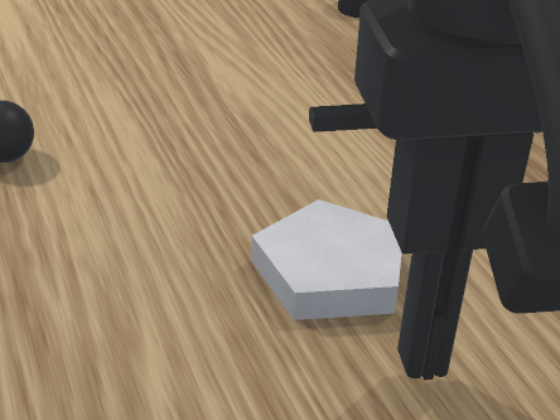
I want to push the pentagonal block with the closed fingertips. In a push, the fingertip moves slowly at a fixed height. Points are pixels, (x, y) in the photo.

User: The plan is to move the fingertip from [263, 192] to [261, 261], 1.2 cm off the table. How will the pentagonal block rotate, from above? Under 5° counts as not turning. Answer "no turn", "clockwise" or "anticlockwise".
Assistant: anticlockwise
